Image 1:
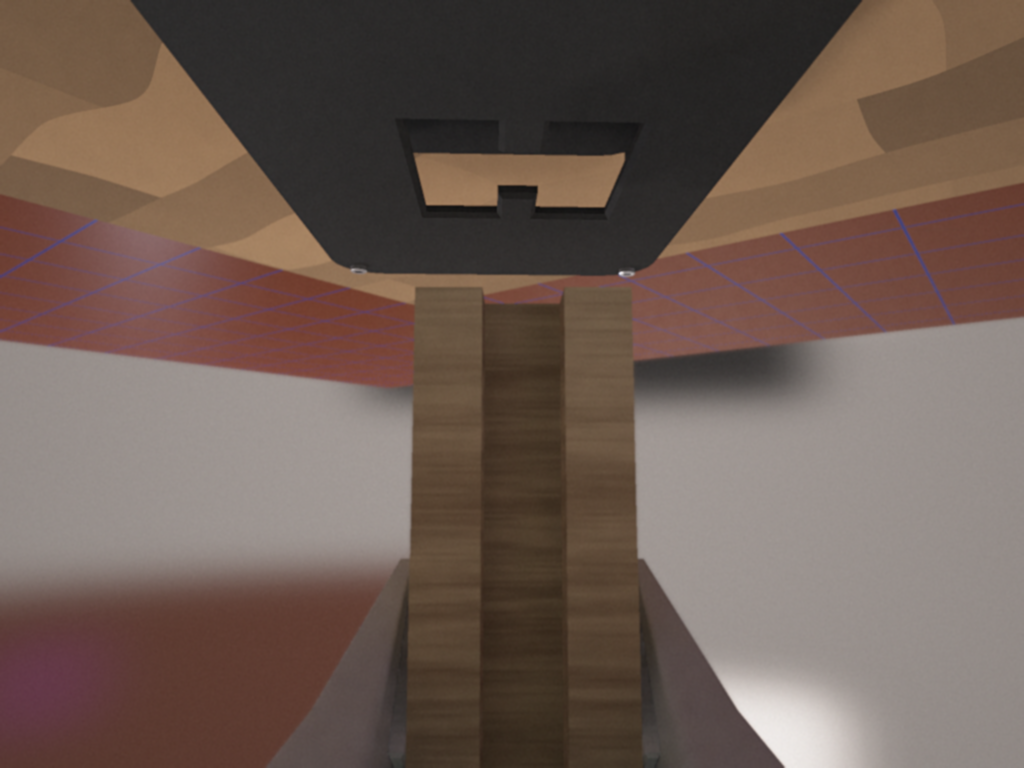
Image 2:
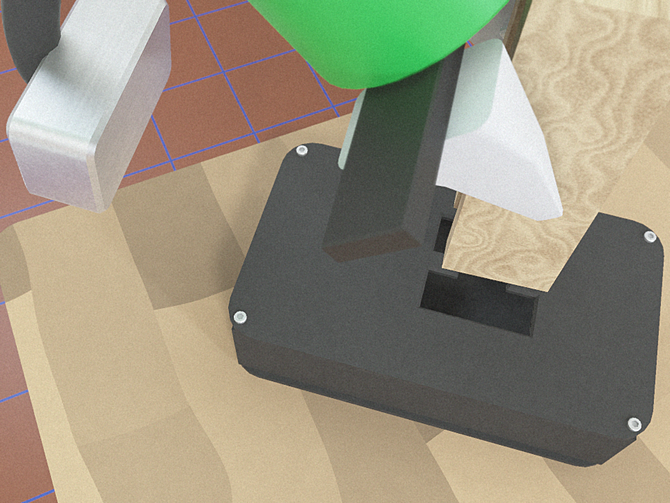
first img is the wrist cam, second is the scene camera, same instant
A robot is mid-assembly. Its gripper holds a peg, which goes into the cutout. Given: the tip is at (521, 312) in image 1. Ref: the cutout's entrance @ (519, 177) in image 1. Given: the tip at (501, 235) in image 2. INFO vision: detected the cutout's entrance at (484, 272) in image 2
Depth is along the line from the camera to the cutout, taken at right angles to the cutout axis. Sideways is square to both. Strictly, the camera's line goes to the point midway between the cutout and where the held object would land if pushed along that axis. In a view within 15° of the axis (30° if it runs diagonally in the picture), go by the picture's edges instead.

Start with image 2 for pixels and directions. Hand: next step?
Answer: It's lined up and straight, so push it straight in.
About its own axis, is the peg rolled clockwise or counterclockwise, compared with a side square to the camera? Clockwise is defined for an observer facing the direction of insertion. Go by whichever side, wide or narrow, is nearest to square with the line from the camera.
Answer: counterclockwise
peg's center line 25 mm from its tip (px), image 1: (522, 460)
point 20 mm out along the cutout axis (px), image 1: (519, 289)
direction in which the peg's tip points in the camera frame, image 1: [0.00, -0.99, 0.13]
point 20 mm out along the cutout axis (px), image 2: (497, 242)
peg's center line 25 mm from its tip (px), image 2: (521, 189)
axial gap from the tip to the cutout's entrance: 24 mm
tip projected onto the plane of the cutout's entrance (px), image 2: (484, 271)
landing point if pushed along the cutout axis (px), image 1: (521, 178)
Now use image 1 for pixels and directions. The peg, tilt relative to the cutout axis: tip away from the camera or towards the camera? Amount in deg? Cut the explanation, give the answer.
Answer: 0 degrees
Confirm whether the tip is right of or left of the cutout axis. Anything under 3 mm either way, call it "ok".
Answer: ok
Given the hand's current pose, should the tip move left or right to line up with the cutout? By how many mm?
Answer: 0 mm
